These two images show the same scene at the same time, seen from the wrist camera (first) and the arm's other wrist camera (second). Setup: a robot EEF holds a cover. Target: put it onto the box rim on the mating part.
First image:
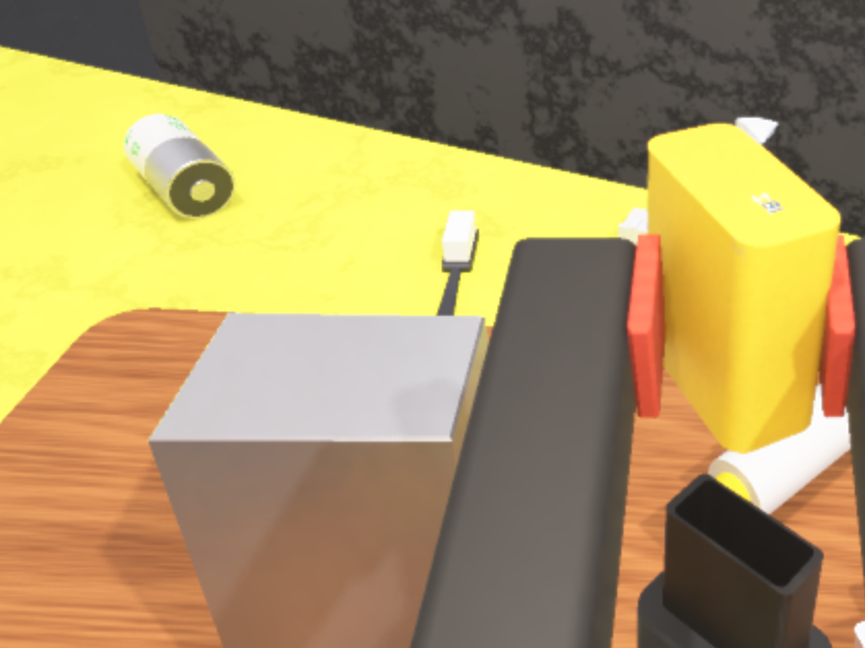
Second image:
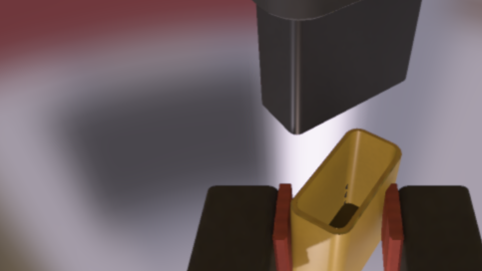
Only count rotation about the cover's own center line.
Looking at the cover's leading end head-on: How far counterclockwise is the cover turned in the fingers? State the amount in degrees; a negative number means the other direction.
-30

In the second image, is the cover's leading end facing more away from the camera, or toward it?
Toward

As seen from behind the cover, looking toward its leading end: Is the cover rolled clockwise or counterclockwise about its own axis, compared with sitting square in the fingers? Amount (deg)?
Counterclockwise, 30°

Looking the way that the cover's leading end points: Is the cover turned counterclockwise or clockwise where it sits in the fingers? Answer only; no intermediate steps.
Counterclockwise
